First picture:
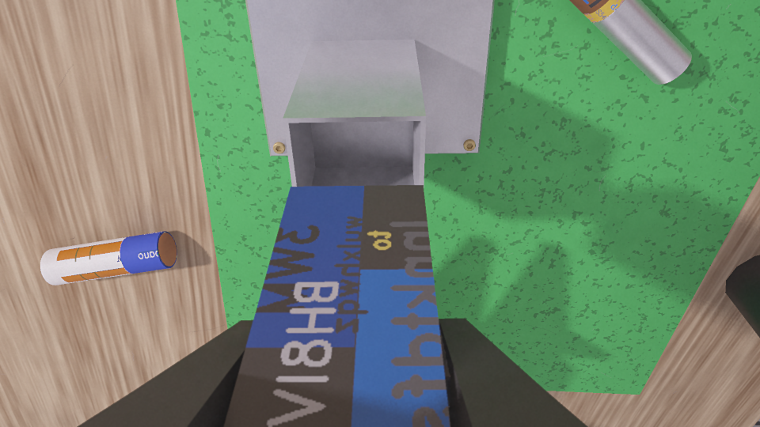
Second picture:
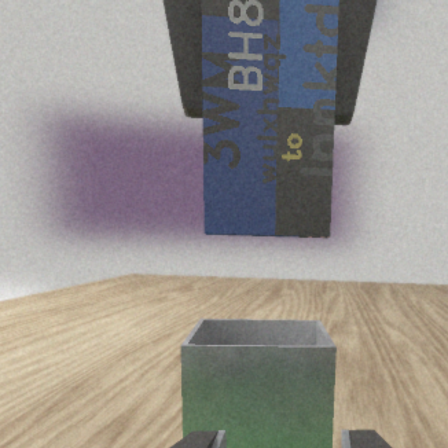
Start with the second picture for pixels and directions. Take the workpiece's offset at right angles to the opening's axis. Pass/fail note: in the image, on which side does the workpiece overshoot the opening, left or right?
Right

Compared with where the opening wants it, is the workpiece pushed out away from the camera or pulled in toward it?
Pulled in

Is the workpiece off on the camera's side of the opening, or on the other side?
the camera's side
